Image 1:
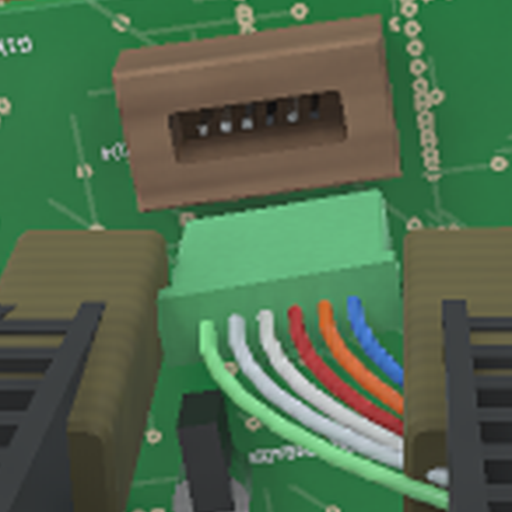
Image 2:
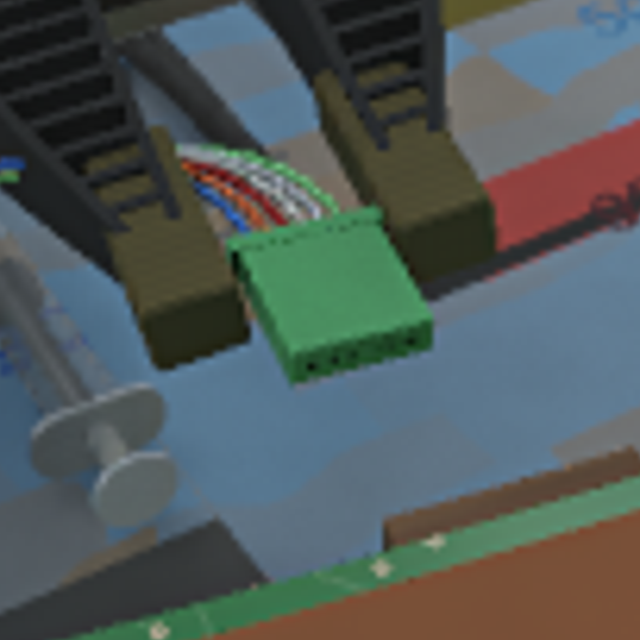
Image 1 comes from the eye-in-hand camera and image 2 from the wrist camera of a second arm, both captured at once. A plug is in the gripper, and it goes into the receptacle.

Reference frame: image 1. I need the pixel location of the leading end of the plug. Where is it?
(288, 231)

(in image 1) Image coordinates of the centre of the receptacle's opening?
(257, 127)

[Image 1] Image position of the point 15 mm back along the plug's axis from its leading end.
(281, 303)

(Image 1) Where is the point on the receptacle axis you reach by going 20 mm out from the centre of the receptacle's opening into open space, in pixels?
(244, 208)

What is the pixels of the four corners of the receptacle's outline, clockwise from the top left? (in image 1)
(166, 113), (340, 89), (348, 141), (176, 165)

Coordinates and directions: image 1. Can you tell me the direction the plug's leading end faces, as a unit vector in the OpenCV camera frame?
[-0.02, -0.31, 0.95]

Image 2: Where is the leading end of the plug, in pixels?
(363, 353)

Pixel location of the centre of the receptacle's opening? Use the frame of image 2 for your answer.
(506, 530)

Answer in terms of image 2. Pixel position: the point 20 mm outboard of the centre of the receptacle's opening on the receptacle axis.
(420, 382)

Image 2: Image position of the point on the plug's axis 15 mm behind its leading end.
(309, 252)

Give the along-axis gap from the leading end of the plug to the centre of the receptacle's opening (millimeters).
25.8 mm

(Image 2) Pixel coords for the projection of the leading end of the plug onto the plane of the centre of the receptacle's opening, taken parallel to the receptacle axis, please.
(467, 542)

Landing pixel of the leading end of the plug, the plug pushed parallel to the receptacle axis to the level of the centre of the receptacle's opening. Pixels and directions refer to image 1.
(299, 123)

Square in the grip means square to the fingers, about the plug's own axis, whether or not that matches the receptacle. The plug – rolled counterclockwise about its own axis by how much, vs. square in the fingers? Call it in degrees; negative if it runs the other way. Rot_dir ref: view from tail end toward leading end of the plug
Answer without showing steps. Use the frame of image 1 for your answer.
9

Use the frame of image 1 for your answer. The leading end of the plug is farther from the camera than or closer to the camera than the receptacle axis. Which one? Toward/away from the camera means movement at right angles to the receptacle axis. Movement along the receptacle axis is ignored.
closer

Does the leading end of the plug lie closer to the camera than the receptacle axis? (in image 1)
yes

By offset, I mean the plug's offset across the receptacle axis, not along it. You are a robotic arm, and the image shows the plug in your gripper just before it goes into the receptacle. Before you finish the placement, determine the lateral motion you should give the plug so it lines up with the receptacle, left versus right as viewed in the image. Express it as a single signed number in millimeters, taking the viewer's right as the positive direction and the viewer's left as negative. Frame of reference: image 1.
-3.6 mm

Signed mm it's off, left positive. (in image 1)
-3.6 mm

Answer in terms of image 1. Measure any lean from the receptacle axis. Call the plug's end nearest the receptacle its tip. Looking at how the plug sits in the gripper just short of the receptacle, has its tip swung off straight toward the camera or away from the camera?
Its tip has swung 3° away from the camera.

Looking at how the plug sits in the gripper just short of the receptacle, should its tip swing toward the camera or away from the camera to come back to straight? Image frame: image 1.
Its tip should swing 3° toward the camera.

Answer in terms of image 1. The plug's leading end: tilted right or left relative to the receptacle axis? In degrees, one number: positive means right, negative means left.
0
